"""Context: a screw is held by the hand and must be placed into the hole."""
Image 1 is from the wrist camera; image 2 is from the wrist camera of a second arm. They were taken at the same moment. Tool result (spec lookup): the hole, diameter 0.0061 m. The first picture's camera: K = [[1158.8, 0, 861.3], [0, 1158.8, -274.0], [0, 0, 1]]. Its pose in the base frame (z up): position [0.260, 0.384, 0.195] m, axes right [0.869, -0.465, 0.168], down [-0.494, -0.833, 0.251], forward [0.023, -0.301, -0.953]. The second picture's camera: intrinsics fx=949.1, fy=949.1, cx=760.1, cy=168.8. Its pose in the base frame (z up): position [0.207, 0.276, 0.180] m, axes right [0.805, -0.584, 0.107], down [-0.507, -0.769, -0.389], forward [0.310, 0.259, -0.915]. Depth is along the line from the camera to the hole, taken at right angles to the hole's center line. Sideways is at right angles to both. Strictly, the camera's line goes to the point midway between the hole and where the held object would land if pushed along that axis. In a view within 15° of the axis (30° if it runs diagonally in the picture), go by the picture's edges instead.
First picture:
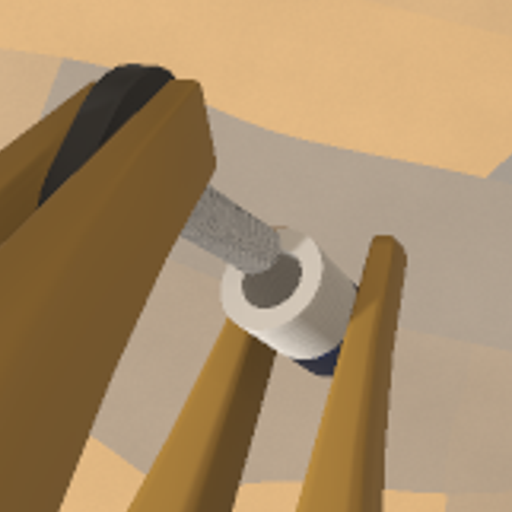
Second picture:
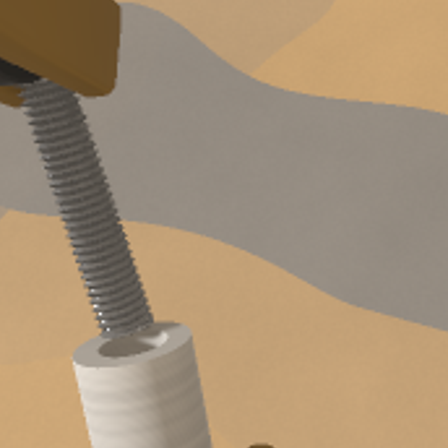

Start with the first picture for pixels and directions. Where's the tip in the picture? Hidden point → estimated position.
[259, 251]
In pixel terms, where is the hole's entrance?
[272, 278]
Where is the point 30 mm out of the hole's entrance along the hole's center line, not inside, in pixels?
[186, 207]
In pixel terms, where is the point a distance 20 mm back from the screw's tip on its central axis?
[179, 200]
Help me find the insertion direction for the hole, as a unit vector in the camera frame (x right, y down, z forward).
[-0.15, 0.59, 0.79]
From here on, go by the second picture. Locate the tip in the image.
[128, 329]
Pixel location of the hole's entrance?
[133, 343]
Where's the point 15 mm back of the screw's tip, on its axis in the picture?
[82, 194]
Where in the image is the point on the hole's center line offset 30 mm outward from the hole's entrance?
[74, 53]
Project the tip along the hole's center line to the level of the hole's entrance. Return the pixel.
[129, 332]
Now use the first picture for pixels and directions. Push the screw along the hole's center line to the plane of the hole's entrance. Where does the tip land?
[260, 252]
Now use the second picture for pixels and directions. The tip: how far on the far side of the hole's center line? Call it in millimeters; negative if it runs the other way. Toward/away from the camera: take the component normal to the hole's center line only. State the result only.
3
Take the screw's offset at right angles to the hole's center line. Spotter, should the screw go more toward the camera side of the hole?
Yes
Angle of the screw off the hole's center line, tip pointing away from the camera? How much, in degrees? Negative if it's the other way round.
-5
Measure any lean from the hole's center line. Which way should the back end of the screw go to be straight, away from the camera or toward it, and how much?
Toward the camera, 5 degrees.
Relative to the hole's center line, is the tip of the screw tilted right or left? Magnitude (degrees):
6° right
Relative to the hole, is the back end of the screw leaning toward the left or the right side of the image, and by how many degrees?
Toward the left side, 6 degrees
